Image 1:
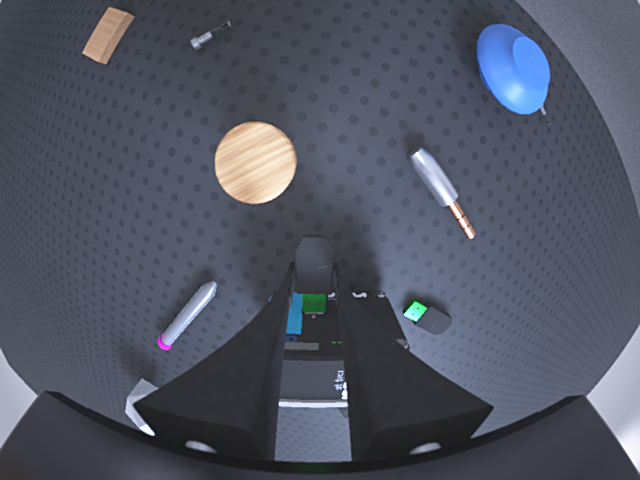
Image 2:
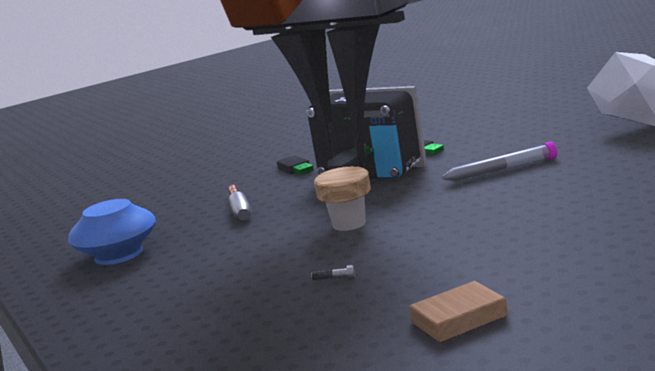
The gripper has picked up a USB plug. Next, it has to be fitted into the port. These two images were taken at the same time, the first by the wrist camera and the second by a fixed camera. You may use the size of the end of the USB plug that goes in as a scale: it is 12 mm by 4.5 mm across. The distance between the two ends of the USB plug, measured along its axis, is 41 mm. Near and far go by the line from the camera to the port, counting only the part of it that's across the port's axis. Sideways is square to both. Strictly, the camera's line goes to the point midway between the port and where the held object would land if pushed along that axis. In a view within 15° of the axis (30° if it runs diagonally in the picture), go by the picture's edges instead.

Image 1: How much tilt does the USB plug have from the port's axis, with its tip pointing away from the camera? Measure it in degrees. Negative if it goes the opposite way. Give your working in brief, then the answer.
Tip at x=313, y=310
30 mm back along its center line: x=314, y=257
If it were straight, that would be at x=314, y=257
The difference has a component of 0.0 px nearer to the camera
At about 0.85 px/mm, that's 0.0 / 0.85 = 0.0 mm
Its rear end leans asin(0.0 / 30) = 0° that way
Answer: 0
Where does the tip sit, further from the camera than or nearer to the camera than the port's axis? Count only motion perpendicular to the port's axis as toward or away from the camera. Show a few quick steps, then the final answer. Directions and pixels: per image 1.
Image 1: tip at x=313, y=310, port at x=313, y=311
Image 2: tip at x=363, y=149, port at x=365, y=151
Let g be the gap along the axis, d the offset away from image 1's camera, and s the offset to the right in image 1
s ≈ 0.0 mm
In image 1 it looks 0.4 mm out along the axis: 0.81 g + 0.58 d = 0.4
In image 2 it looks -2.3 mm across the axis (down is positive): 0.87 d - 0.49 s = -2.3
Solving: g = 2.4 mm, d = -2.6 mm
Answer: nearer
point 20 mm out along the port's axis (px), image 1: x=314, y=278
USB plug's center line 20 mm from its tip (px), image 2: x=350, y=158
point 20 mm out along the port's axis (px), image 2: x=352, y=161
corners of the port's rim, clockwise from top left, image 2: x=357, y=148, x=372, y=148, x=374, y=155, x=358, y=155
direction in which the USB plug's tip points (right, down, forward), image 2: [0.50, -0.35, 0.79]
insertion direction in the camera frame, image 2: [0.50, -0.35, 0.79]
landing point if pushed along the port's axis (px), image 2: x=365, y=148
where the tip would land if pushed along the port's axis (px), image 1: x=313, y=314
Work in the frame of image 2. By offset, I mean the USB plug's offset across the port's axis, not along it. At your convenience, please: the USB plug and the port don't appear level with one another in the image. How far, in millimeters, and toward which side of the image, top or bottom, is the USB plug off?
Toward the top, 2.3 mm
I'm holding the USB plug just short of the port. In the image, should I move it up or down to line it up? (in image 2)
down
